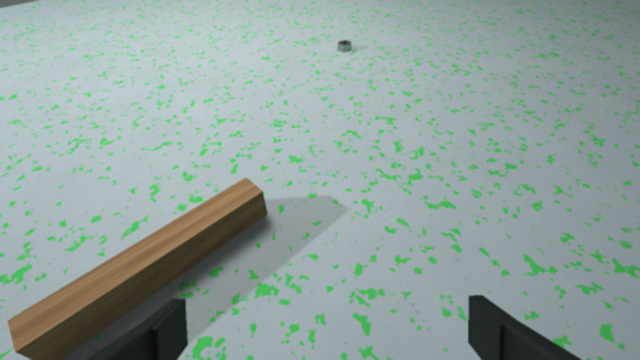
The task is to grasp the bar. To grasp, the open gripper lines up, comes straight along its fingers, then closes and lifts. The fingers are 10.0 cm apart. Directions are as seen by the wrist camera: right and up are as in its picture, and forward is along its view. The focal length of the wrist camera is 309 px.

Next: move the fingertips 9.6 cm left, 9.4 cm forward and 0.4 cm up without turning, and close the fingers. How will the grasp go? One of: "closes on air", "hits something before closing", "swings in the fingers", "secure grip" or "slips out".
secure grip

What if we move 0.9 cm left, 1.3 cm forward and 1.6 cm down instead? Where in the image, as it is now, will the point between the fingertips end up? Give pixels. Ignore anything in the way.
(303, 343)

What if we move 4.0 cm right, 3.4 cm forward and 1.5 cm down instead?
(411, 319)
